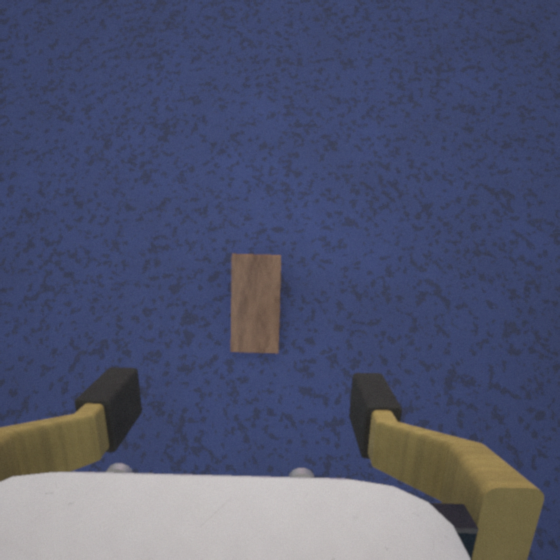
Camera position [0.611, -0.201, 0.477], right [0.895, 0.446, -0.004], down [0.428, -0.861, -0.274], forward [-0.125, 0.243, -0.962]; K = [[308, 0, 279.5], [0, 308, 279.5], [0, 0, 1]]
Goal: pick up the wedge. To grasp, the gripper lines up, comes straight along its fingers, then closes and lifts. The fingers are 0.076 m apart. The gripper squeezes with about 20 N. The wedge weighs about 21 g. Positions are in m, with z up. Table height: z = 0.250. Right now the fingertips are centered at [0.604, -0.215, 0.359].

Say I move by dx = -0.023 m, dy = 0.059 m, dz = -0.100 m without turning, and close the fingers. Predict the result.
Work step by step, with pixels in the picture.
Open fingertips: [219, 289] and [323, 291]
Their height above the table: 0.008 m
Way in: clear.
The fingers overlap it by 0.013 m from their tips.
Width at the pads: 0.033 m
Once gripped, the pads press on it head-on.
Weight: about 21 g
Center of mass: [256, 293]
The pads can hold that.
Answer: It's held firmly, and lifts cleanly.

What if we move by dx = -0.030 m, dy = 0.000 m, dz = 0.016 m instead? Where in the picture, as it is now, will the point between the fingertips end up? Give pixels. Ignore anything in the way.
[159, 354]

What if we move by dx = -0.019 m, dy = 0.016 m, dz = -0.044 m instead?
[237, 339]

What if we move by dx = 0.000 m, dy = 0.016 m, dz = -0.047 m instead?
[269, 357]

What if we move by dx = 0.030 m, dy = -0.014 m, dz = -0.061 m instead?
[295, 435]

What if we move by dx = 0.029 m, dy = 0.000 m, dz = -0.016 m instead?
[314, 424]

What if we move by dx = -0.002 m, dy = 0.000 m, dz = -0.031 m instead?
[248, 385]

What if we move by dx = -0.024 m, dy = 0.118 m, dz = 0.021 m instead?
[327, 87]
